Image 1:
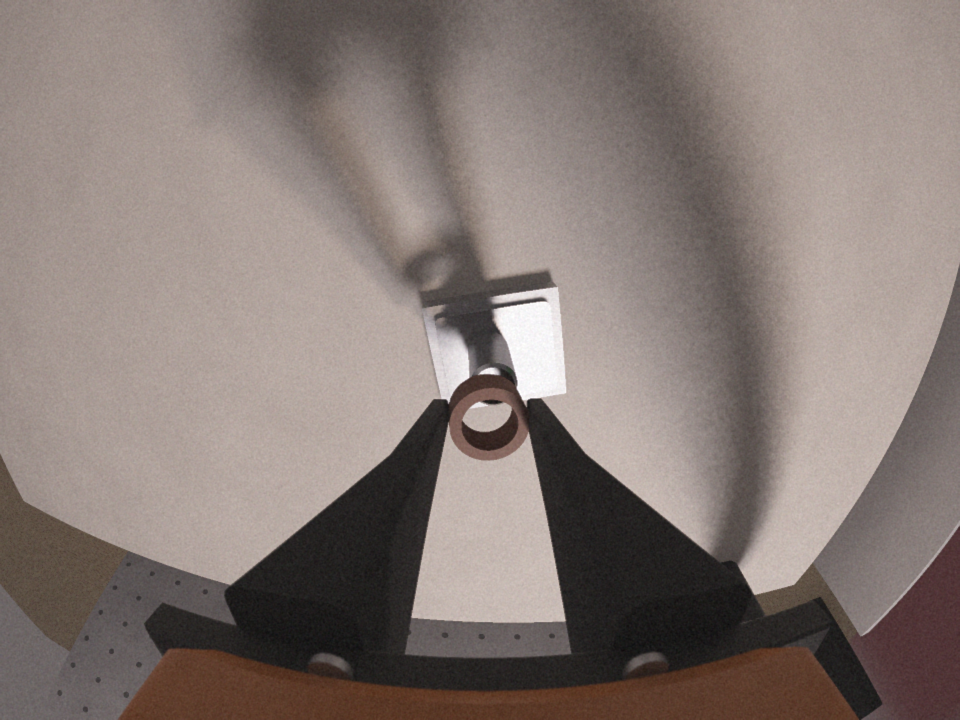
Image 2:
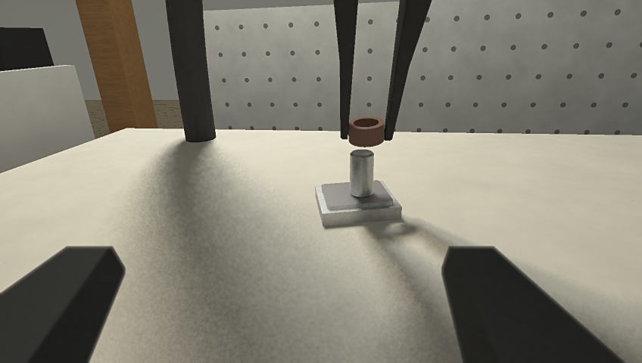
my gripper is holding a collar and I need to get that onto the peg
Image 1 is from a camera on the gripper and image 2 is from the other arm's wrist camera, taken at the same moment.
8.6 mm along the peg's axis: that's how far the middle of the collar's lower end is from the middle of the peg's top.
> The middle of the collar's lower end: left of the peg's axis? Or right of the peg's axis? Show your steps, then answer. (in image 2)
Leading end at (366, 140), peg at (362, 152)
Gap along the axis ≈ 8.6 mm
Pushed straight on, it lands at (366, 150)
Its miss has a component of 4.2 px right
Scale that way ≈ 1.24 px/mm
Offset = 4.2 / 1.24 = 3.4 mm
Answer: right

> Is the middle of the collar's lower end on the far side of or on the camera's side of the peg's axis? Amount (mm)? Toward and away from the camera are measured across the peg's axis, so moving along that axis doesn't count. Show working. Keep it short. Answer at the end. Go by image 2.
Image 2: leading end at (366, 140), peg at (362, 152)
Image 1: leading end at (485, 408), peg at (494, 386)
Let g be the gap along the axis, d the offset away from image 2's camera, and s the offset to the right in image 2
s ≈ 3.4 mm
In image 2 it looks 9.7 mm out along the axis: 0.95 g + 0.3 d = 9.7
In image 1 it looks 7.8 mm out along the axis: 0.48 g + 0.85 d - 0.2 s = 7.8
Solving: g = 8.6 mm, d = 5.1 mm
Answer: 5.1 mm to the far side

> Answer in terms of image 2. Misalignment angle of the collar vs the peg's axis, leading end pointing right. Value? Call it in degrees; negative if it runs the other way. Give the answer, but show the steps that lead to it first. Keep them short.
Leading end at (366, 140)
10 mm back along its center line: (366, 128)
If it were straight, that would be at (366, 128)
The difference has a component of 0.5 px left
At about 1.26 px/mm, that's 0.5 / 1.26 = 0.4 mm
Its tail end leans asin(0.4 / 10) = 2° that way, so its leading end points right
Answer: 2

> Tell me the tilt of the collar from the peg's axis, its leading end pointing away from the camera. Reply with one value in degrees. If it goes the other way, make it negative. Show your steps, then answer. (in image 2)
If it were straight, the collar would be seen about 74° from end-on
It's seen about 67° from end-on
Its tail end leans 74 - 67 = 7° towards the camera, so its leading end points away from the camera
Answer: 7
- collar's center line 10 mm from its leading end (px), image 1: (488, 419)
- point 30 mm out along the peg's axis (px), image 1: (500, 429)
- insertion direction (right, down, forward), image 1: [-0.04, -0.42, 0.91]
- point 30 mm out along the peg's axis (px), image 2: (362, 115)
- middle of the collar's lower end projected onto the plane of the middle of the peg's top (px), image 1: (484, 397)

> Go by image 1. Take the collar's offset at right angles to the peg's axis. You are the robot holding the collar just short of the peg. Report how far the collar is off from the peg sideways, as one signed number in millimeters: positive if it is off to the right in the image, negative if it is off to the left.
-4.4 mm

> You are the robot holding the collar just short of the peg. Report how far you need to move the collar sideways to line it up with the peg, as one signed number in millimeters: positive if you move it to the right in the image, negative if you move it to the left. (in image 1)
+4.4 mm
